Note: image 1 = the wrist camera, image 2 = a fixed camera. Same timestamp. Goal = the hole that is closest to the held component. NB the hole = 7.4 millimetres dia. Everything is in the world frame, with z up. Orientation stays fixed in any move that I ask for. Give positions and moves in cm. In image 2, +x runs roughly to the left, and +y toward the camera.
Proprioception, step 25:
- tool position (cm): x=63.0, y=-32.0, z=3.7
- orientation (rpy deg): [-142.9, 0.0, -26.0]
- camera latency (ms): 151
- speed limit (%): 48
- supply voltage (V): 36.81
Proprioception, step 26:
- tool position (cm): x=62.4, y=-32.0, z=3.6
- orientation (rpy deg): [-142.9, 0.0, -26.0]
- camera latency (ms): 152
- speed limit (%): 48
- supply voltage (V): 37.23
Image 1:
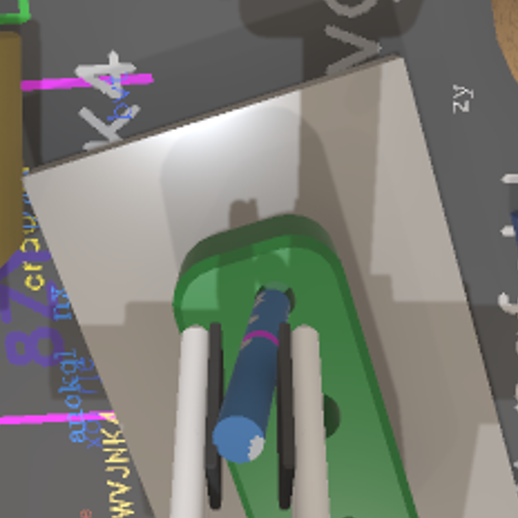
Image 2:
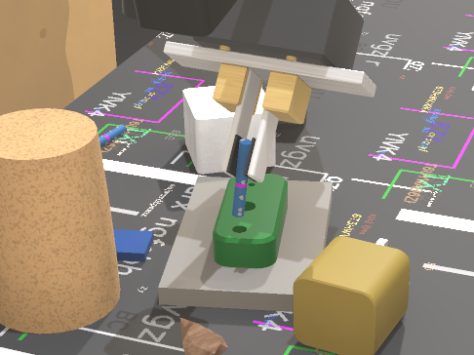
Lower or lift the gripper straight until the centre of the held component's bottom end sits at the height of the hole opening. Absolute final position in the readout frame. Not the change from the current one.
x=62.4, y=-32.0, z=2.6
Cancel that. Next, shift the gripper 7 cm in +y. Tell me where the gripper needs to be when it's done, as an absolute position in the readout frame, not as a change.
x=62.4, y=-25.0, z=3.6
